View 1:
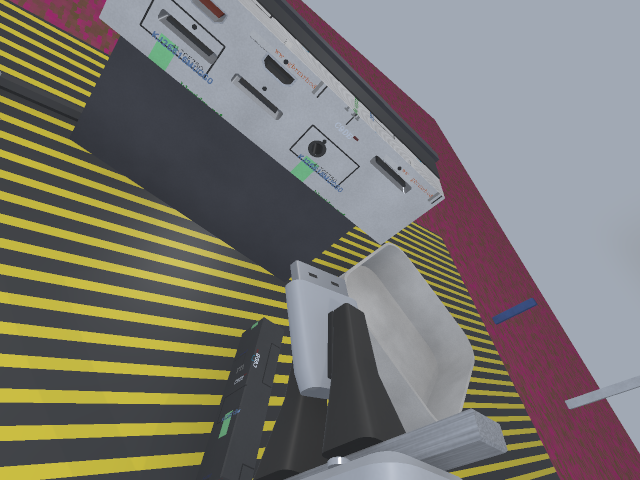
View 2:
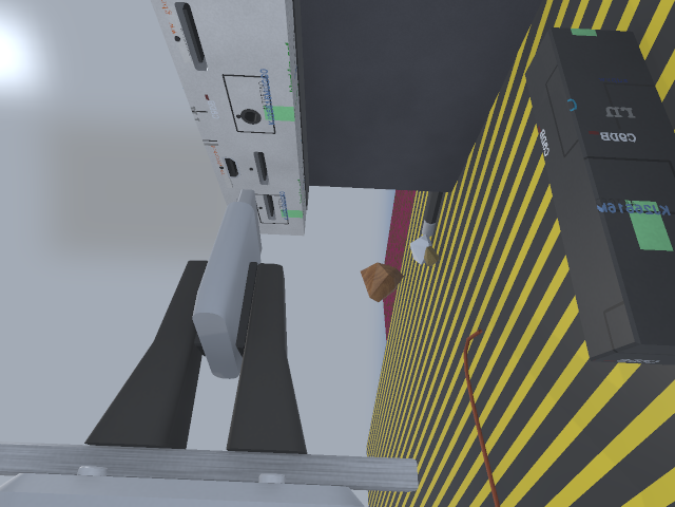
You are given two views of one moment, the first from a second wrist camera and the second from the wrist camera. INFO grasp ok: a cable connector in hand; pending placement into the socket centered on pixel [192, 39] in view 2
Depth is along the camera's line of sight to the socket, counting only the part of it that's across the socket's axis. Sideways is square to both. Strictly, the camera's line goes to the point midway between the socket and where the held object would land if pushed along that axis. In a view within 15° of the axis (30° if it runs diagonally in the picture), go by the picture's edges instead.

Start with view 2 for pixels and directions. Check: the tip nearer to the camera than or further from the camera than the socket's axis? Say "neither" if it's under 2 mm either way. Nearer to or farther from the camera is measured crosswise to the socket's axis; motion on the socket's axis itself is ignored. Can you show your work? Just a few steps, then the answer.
View 2: tip at (251, 221), socket at (192, 39)
View 1: tip at (318, 272), socket at (391, 175)
Let g be the gap along the axis, d the offset away from view 2's camera, and s the offset to the right in view 2
s ≈ 30.8 mm
In view 2 it looks 42.3 mm out along the axis: 0.64 g + 0.76 d - 0.11 s = 42.3
In view 1 it looks 32.7 mm out along the axis: 0.49 g - 0.84 d + 0.23 s = 32.7
Solving: g = 63.6 mm, d = 6.6 mm
Answer: Further
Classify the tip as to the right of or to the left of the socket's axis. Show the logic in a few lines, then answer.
Tip at (251, 221), socket at (192, 39)
Gap along the axis ≈ 63.2 mm
Pushed straight in, it lands at (273, 82)
Its miss has a component of 88.3 px to the right
Scale that way ≈ 2.87 px/mm
Offset = 88.3 / 2.87 = 30.8 mm
Answer: Right
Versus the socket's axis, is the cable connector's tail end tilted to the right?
No
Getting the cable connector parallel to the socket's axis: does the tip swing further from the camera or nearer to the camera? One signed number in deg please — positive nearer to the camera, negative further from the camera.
16
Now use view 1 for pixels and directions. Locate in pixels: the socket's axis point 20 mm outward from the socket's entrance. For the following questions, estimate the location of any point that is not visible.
(393, 197)
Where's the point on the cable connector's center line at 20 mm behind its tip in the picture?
(326, 319)
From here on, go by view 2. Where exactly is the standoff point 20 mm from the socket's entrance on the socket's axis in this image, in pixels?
(180, 78)
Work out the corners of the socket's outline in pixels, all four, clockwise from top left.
(173, 1), (189, 2), (209, 71), (195, 70)
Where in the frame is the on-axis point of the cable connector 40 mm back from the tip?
(224, 325)
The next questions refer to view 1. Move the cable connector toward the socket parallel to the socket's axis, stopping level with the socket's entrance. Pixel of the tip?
(329, 187)
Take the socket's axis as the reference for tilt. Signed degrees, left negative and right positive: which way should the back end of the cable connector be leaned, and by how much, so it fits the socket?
-12°
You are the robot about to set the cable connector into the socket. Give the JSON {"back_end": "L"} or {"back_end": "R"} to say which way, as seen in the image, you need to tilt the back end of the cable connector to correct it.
{"back_end": "L"}
